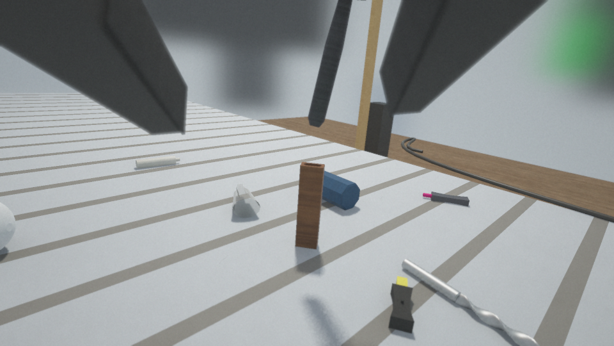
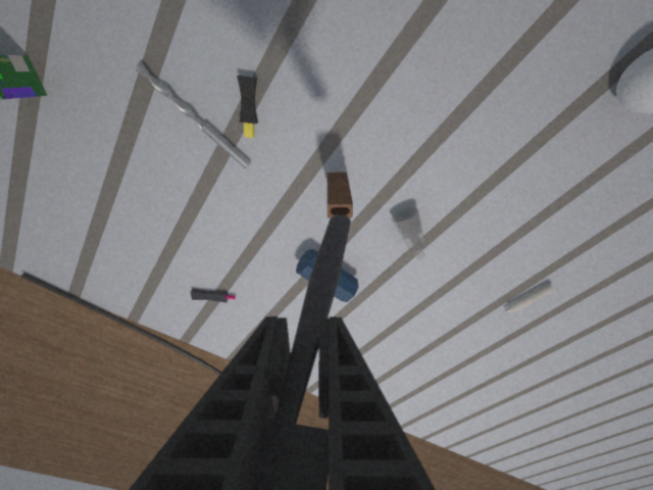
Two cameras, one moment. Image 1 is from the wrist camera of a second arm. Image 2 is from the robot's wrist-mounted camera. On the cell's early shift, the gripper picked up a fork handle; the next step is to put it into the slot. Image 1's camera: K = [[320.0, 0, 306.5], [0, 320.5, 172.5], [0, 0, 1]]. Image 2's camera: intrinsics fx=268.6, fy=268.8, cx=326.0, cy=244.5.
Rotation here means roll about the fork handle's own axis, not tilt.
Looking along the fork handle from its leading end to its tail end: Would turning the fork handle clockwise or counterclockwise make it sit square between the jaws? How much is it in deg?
3 degrees counterclockwise
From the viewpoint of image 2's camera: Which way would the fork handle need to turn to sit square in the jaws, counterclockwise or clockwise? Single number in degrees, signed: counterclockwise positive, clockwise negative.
-3
